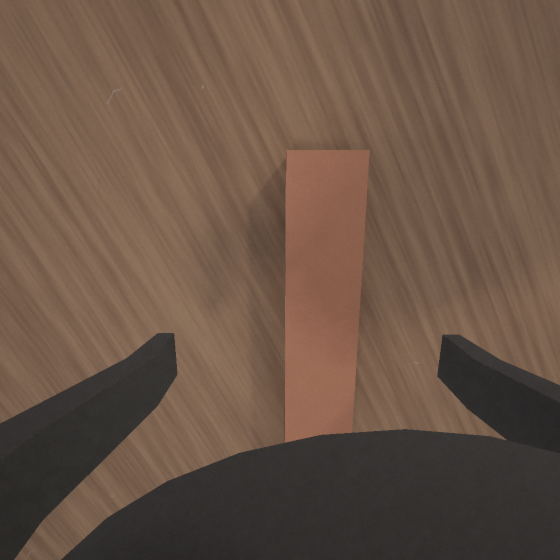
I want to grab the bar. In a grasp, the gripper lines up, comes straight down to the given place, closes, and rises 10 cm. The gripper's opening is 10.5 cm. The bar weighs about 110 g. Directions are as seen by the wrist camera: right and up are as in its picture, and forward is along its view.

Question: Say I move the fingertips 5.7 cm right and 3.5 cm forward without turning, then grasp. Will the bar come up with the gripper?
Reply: No

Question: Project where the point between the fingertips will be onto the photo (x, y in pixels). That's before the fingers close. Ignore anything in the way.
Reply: [412, 339]

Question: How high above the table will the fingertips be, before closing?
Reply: 1.3 cm

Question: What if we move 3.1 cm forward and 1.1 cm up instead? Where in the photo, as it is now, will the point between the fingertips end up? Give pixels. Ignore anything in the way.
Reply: [301, 317]

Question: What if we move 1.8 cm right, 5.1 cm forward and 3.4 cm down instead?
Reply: [331, 393]

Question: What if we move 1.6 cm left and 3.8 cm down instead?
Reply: [267, 450]

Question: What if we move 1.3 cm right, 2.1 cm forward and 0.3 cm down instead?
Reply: [331, 349]
